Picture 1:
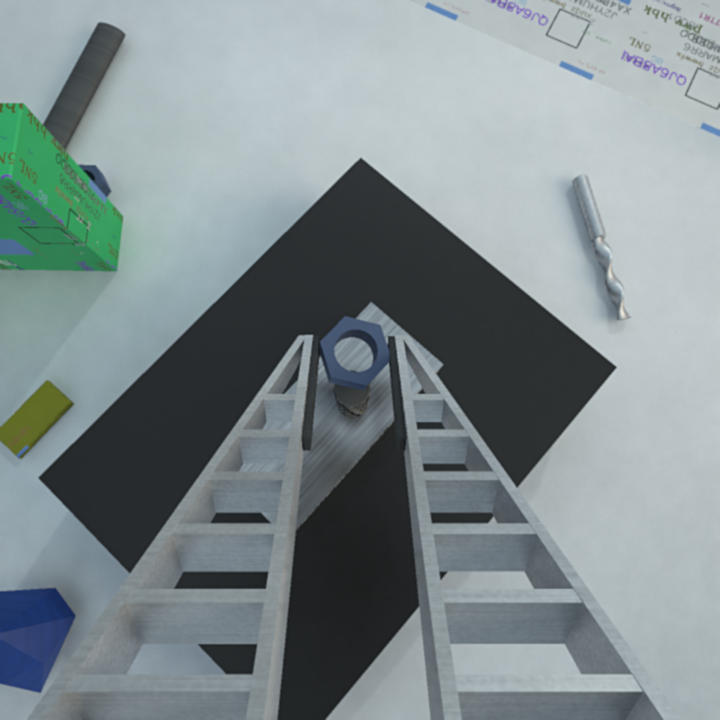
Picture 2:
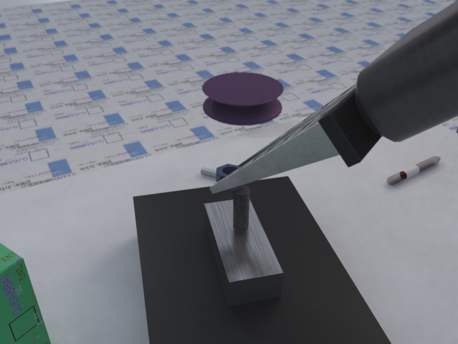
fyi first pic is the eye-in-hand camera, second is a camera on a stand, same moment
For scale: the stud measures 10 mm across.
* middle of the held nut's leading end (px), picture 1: (352, 357)
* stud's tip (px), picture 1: (352, 388)
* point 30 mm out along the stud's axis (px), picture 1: (351, 365)
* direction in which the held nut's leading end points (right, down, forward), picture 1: [-0.11, 0.20, 0.97]
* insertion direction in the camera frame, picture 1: [0.00, 0.21, 0.98]
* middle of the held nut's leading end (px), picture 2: (230, 183)
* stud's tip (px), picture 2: (241, 189)
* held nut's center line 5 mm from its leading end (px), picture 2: (231, 176)
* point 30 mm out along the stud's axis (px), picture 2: (242, 145)
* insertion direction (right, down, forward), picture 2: [0.00, 0.83, 0.55]
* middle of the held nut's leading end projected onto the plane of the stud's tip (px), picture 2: (230, 184)
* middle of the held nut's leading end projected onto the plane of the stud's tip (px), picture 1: (352, 358)
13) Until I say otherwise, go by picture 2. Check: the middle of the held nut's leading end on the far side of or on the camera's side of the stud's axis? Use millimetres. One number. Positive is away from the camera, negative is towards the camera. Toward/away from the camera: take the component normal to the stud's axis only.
+5
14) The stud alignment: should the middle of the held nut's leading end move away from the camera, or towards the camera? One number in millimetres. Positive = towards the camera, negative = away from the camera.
+5
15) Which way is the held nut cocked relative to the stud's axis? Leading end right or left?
left
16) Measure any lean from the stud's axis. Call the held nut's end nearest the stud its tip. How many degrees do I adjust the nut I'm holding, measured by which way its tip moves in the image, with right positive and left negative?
4°
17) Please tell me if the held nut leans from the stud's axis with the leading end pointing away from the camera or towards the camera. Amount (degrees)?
5° towards
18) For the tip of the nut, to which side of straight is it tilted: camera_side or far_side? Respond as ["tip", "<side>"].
["tip", "camera_side"]
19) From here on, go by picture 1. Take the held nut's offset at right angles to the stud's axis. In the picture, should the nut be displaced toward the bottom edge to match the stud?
Yes
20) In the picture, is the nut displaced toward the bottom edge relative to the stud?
No
